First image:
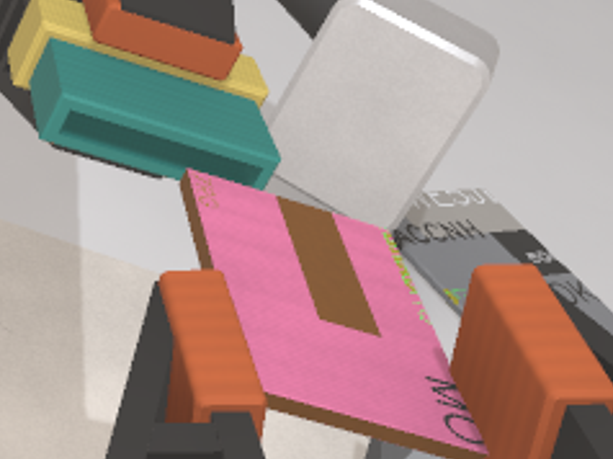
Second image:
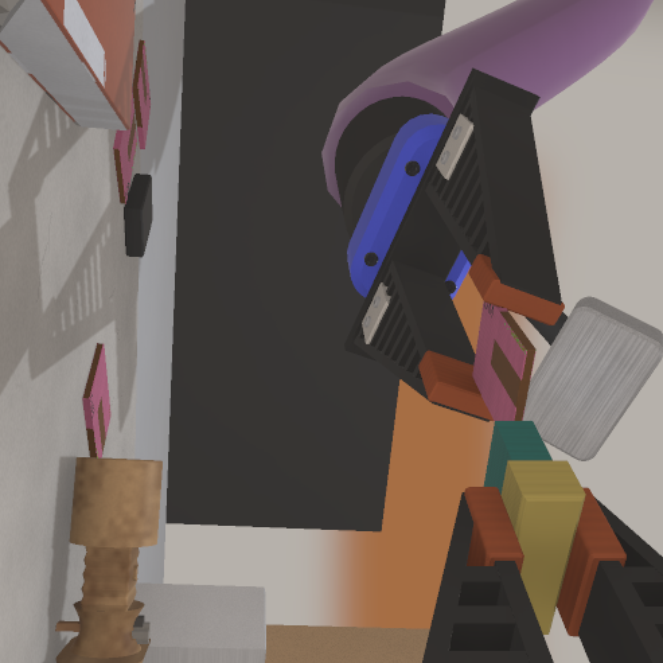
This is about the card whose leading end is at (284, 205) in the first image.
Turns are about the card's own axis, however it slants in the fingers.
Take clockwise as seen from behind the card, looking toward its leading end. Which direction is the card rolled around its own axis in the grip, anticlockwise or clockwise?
Clockwise
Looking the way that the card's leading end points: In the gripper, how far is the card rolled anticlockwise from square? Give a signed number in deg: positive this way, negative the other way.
-20
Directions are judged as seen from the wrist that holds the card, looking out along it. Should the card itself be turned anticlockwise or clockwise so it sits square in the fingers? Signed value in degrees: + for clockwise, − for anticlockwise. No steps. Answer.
-20
